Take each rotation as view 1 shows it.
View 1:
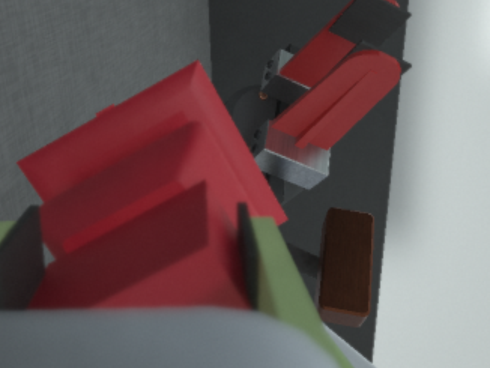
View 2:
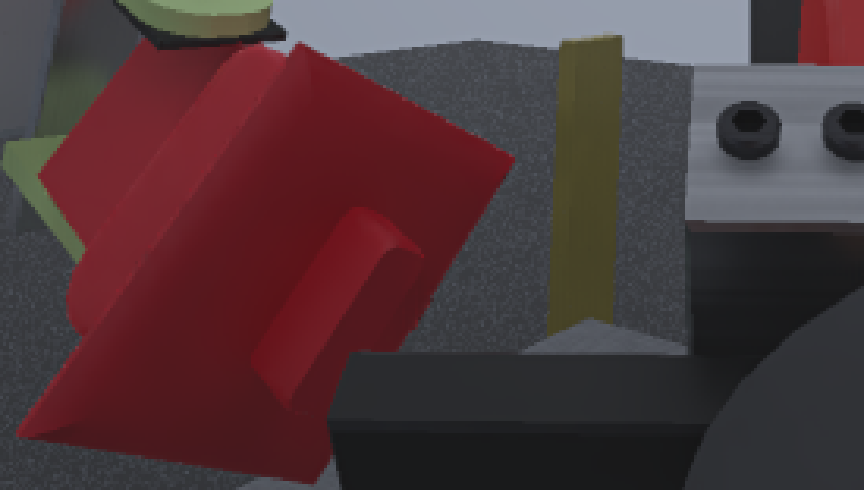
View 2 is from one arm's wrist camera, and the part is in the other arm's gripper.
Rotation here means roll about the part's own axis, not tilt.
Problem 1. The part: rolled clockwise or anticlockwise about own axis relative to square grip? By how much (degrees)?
anticlockwise, 29°
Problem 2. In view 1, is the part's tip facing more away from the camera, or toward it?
away
